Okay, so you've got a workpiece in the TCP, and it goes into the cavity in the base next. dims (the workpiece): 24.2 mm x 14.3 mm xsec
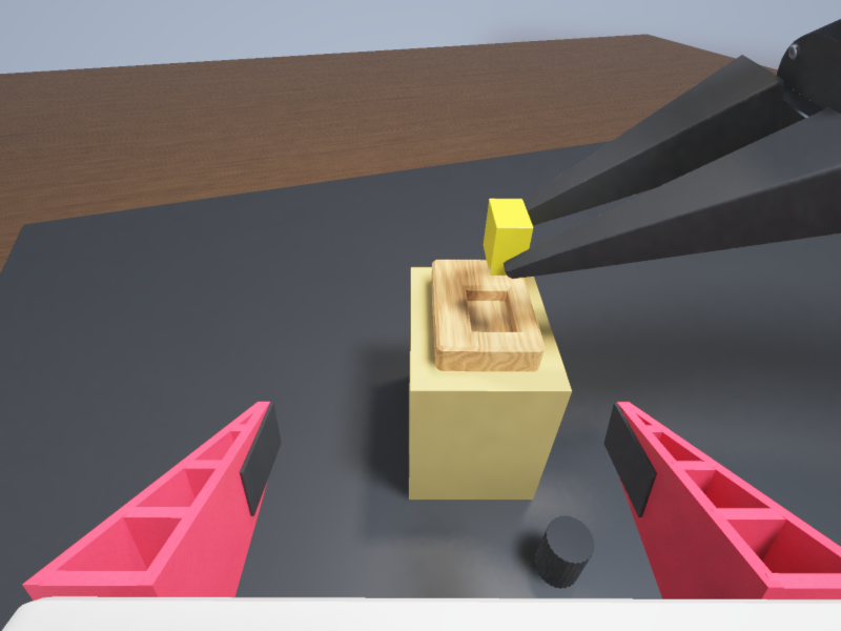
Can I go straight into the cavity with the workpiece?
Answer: Yes. It's lined up and straight, so guide it straight in.
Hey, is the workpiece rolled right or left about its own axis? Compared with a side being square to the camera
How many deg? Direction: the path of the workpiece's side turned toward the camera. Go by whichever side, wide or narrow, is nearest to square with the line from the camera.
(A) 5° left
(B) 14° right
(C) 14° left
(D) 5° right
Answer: B
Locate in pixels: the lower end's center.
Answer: [502, 260]
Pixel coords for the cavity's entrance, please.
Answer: [490, 307]
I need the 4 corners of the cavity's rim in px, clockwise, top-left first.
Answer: [466, 287], [508, 287], [518, 329], [471, 329]
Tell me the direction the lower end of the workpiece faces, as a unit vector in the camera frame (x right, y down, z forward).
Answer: [-0.03, 0.76, 0.65]
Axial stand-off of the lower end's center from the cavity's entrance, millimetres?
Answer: 27.2 mm
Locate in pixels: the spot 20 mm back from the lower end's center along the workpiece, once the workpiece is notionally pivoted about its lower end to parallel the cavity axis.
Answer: [508, 219]
